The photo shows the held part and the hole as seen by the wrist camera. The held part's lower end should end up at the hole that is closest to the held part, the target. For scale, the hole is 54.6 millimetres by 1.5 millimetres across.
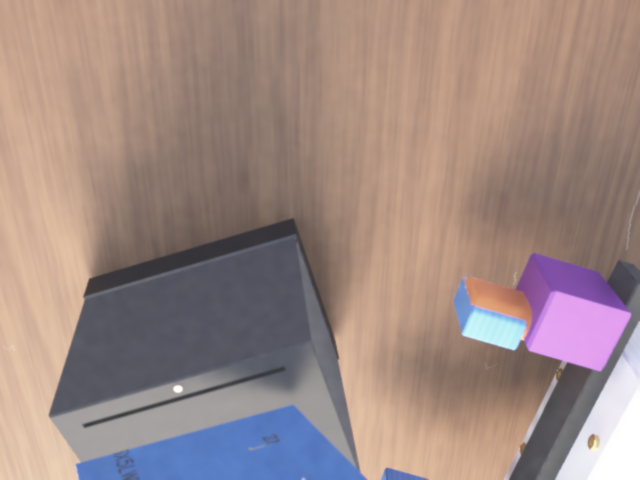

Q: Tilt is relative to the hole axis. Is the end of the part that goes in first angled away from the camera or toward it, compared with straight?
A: away

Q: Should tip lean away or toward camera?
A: toward

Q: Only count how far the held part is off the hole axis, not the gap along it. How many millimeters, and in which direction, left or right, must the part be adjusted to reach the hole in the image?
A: 3 mm, left

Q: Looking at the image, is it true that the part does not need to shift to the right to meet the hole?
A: Yes

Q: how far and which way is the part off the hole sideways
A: 3 mm right

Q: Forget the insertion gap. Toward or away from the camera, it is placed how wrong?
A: Too far away from the camera

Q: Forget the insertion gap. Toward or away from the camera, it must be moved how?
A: Toward the camera

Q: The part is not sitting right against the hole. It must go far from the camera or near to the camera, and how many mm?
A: Near to the camera, by 1 mm.

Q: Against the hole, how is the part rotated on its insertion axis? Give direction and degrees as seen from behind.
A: Clockwise 17.0°

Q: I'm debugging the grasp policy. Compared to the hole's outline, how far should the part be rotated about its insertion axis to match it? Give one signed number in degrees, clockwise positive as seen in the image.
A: -17.0°

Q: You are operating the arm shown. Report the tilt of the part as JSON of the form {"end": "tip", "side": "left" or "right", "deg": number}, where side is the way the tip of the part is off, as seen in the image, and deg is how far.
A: {"end": "tip", "side": "left", "deg": 16.3}

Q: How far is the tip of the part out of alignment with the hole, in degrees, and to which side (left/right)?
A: 16.3 degrees, left

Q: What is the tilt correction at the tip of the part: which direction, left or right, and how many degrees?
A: Right, 16.3°
